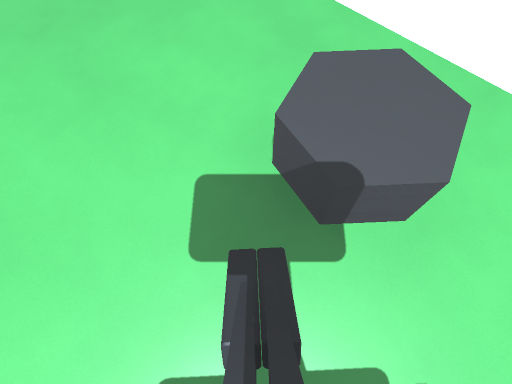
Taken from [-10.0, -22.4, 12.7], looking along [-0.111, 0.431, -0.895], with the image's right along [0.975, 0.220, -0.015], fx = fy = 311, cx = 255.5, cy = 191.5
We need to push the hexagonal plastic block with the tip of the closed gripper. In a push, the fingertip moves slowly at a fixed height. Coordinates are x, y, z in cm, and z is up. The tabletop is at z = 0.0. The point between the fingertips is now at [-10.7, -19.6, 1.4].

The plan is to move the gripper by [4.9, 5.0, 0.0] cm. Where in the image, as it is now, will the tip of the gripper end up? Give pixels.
[398, 169]

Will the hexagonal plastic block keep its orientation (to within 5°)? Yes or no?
No

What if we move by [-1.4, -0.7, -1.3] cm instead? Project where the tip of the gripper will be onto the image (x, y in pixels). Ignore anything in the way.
[219, 277]

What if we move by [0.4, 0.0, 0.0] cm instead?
[267, 262]
